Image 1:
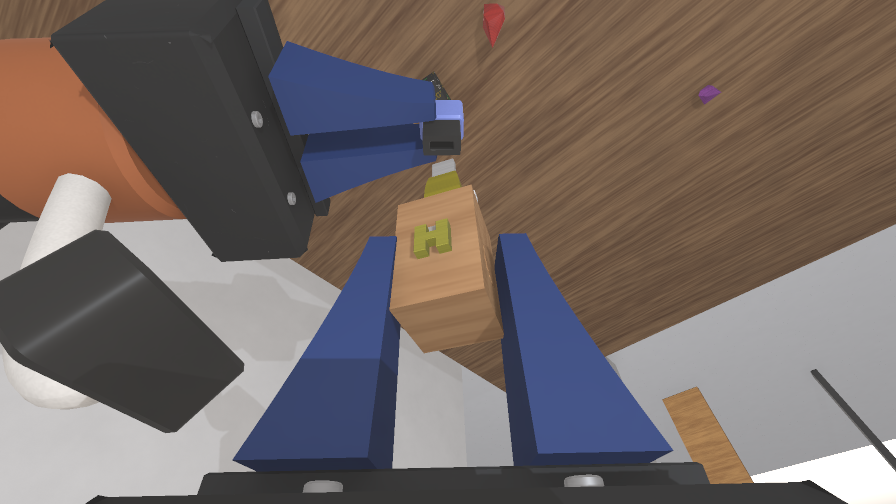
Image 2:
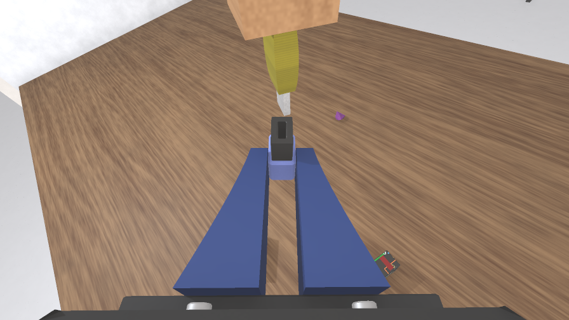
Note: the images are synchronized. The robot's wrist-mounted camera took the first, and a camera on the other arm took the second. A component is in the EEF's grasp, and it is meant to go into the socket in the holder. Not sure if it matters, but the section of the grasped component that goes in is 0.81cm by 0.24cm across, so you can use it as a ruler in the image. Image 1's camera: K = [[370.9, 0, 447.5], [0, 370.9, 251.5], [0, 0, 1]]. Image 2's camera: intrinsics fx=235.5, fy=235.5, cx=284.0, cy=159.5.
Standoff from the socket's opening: 10 mm
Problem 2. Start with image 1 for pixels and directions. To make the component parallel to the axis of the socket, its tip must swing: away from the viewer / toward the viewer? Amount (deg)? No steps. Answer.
Toward, 3°
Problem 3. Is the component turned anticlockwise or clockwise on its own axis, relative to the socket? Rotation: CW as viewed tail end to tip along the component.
Anticlockwise
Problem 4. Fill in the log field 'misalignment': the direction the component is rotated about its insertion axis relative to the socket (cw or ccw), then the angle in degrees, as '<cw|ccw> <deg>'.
ccw 18
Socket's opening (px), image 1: (441, 145)
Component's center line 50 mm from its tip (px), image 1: (448, 271)
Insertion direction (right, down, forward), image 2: [-0.01, 0.60, 0.80]
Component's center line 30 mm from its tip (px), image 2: (278, 15)
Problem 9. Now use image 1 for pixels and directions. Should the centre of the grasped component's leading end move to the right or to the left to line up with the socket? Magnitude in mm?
Left, 1 mm
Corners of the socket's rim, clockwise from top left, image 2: (277, 121), (286, 121), (286, 138), (277, 138)
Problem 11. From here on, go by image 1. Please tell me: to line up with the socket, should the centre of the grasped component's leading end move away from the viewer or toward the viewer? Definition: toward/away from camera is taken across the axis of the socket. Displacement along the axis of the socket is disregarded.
Toward
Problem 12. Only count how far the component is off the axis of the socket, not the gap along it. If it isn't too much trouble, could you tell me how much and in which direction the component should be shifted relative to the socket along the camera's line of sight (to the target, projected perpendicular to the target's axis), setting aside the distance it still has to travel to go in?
1 mm toward the camera
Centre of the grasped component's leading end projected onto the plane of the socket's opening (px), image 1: (443, 147)
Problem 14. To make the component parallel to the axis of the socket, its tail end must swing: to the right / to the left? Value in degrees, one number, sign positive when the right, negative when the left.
-1
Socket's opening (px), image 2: (281, 129)
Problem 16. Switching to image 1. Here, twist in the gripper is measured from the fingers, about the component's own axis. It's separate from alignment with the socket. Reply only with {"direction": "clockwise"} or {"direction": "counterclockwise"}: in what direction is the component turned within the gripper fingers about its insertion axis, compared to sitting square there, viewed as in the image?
{"direction": "counterclockwise"}
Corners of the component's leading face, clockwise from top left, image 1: (432, 164), (452, 158), (454, 163), (434, 169)
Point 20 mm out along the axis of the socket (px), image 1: (442, 180)
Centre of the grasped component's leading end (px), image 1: (443, 163)
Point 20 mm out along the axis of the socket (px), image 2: (281, 85)
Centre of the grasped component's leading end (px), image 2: (283, 108)
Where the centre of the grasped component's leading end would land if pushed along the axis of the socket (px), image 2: (283, 128)
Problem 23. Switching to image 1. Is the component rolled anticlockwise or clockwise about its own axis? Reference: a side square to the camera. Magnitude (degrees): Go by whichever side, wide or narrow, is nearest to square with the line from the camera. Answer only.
Anticlockwise, 17°
